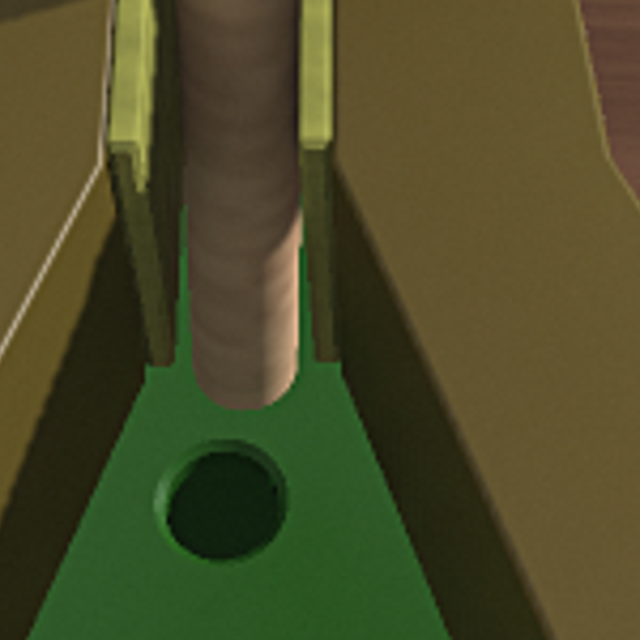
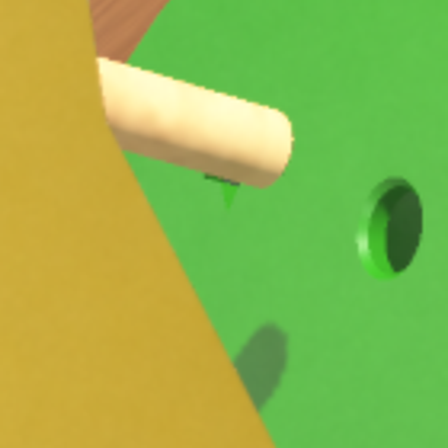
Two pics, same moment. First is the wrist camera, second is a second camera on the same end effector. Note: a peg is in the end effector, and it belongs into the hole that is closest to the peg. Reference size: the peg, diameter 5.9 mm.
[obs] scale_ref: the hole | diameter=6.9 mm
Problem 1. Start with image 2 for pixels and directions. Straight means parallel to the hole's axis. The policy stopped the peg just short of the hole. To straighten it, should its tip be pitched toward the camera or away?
Its tip should be pitched toward the camera.

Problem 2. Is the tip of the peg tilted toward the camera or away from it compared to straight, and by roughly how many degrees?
Away from the camera, 2°
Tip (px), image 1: (244, 364)
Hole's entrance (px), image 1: (221, 501)
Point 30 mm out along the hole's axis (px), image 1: (184, 258)
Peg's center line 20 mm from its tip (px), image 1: (242, 185)
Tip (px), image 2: (270, 150)
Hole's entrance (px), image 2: (389, 228)
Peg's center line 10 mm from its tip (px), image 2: (160, 117)
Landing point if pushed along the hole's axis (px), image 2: (398, 182)
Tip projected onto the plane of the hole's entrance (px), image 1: (255, 453)

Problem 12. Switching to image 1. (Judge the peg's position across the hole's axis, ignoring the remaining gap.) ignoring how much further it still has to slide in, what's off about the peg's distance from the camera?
it's too far

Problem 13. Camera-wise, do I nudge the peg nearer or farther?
nearer
